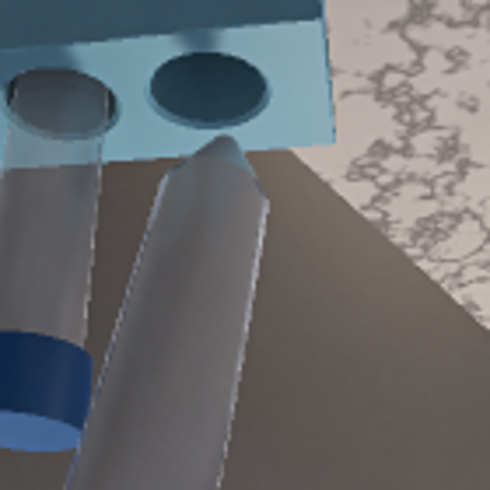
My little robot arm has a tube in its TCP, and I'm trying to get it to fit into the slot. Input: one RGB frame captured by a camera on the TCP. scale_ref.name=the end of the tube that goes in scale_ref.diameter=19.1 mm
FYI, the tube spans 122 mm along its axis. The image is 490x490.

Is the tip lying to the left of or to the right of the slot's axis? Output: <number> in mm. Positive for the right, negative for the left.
4
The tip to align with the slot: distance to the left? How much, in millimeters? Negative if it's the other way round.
4
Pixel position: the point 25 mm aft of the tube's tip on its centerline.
x=205, y=232
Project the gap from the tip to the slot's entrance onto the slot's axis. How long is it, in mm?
12 mm
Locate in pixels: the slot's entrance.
x=207, y=92
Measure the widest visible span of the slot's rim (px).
116
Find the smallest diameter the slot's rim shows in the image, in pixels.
70
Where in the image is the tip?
x=225, y=145
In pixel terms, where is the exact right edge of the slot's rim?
x=265, y=93
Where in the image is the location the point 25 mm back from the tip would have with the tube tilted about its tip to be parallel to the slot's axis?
x=223, y=265
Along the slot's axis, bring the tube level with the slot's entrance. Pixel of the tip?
x=225, y=92
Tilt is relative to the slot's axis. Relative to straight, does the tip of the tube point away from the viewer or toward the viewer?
away
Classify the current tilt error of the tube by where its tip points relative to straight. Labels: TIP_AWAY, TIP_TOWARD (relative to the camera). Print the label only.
TIP_AWAY
